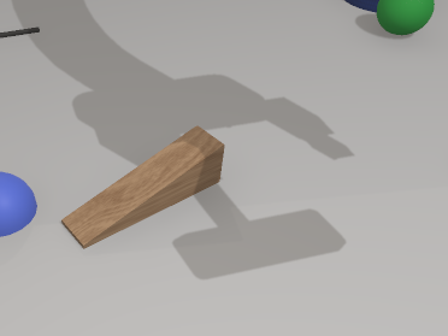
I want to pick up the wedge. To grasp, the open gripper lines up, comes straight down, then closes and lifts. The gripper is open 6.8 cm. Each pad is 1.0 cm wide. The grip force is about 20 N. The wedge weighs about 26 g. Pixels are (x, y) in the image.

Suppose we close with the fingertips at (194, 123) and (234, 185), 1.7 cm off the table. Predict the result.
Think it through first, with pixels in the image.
Way in: clear.
The fingers overlap it by 1.3 cm from their tips.
They meet a corner or a slope.
That's too steep for friction to hold.
Answer: It slips out as the fingers close.
